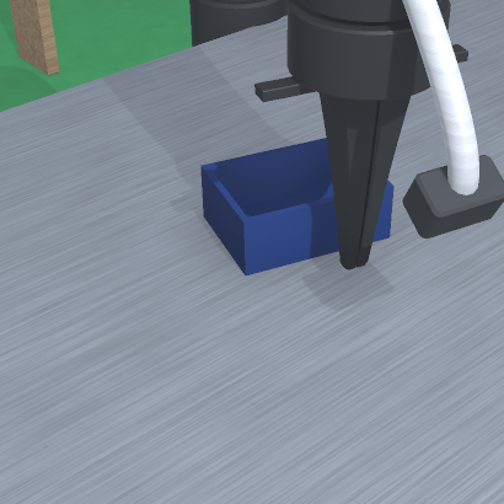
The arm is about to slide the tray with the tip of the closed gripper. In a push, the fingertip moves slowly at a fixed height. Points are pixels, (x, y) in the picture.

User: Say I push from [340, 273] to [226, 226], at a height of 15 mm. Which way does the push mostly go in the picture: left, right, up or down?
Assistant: left

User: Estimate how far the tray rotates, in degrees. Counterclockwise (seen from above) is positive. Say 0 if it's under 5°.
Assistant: -33
